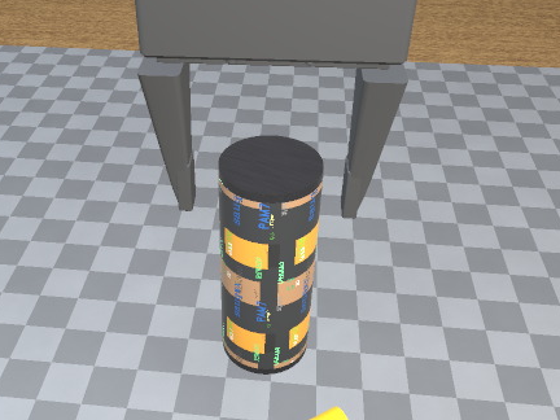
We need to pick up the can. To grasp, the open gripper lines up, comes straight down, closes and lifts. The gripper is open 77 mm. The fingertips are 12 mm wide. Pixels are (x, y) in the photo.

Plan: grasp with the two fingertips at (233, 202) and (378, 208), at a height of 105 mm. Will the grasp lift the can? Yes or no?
No
